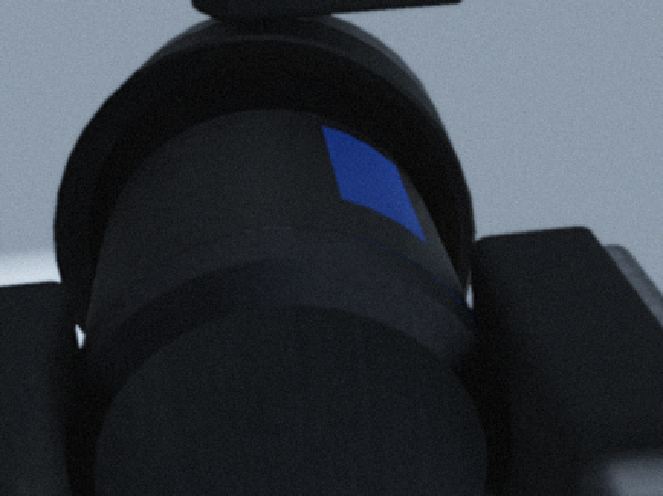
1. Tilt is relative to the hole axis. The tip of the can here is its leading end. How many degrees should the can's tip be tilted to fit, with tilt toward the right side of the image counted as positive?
7°

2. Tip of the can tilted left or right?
Left

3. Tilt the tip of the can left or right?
Right

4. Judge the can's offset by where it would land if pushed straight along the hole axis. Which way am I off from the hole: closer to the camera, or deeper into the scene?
Closer to the camera.

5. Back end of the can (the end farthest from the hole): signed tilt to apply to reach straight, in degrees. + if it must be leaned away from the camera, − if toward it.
-6°

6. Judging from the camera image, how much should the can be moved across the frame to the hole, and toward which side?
0.7 mm toward the left

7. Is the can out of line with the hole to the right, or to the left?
right
